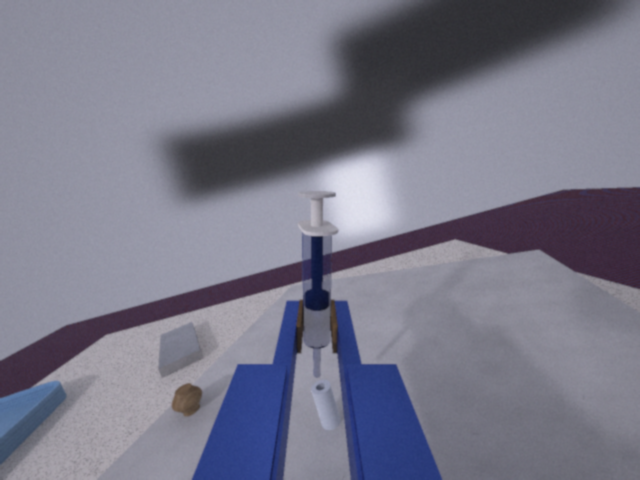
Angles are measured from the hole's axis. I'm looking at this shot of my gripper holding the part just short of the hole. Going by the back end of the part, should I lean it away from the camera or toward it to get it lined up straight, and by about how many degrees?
Away from the camera, 8°

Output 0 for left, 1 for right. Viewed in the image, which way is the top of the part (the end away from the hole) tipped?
1

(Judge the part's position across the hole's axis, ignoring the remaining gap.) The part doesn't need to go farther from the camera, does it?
Yes, it does.

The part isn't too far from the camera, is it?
No, it isn't.

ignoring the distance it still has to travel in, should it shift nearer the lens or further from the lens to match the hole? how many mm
further from the lens, 1.3 mm
